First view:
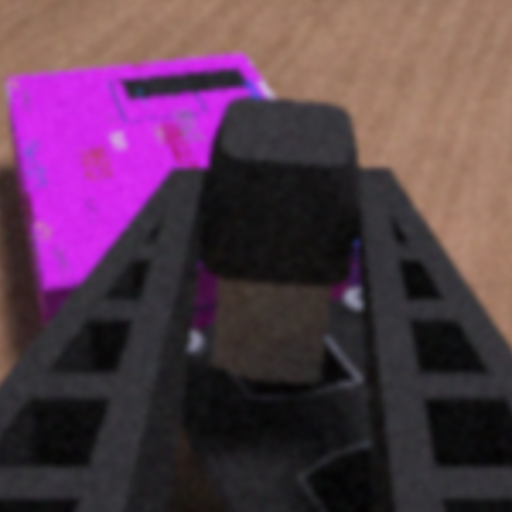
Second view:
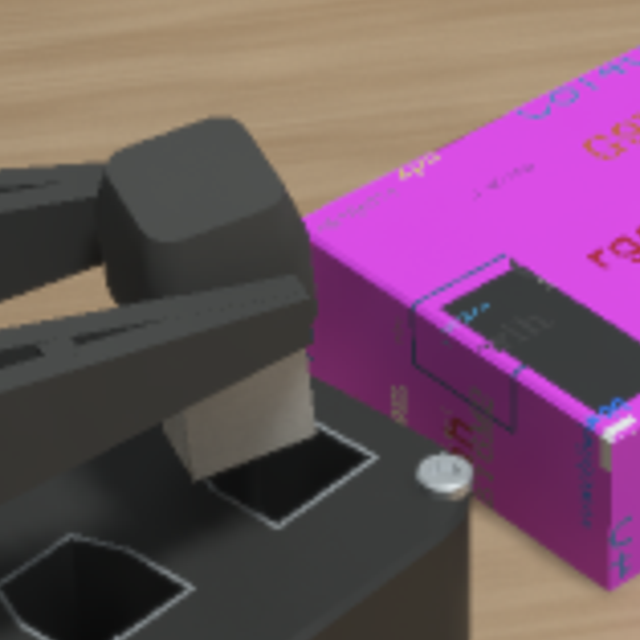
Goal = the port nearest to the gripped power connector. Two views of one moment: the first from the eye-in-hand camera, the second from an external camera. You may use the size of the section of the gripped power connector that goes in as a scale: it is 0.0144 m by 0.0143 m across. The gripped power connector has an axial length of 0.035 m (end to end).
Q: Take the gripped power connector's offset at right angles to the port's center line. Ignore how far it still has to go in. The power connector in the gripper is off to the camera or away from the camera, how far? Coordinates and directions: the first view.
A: To the camera, 4 mm.
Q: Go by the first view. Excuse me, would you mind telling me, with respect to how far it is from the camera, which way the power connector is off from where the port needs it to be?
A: Too near the camera
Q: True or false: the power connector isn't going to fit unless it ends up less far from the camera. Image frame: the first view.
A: False
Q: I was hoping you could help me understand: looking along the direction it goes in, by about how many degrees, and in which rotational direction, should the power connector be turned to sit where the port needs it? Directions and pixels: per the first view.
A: 23° counterclockwise
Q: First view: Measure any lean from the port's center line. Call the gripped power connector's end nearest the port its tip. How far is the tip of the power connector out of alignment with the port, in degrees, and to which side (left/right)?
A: 5 degrees, left
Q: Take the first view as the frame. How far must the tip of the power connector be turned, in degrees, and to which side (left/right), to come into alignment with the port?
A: 5 degrees, right
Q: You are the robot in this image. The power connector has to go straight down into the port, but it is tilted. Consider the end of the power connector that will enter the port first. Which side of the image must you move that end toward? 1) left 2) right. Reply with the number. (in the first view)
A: 2
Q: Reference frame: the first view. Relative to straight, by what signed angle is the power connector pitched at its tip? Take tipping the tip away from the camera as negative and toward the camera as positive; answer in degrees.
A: -6°
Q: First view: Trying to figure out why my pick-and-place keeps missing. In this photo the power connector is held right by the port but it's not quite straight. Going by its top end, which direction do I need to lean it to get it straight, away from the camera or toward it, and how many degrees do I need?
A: Away from the camera, 6°
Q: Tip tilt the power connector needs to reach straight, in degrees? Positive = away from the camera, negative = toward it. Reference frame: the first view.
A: -6°
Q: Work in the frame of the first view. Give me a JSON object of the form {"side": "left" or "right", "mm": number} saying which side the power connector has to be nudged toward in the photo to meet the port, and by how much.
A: {"side": "right", "mm": 3}
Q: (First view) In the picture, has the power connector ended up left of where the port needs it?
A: Yes
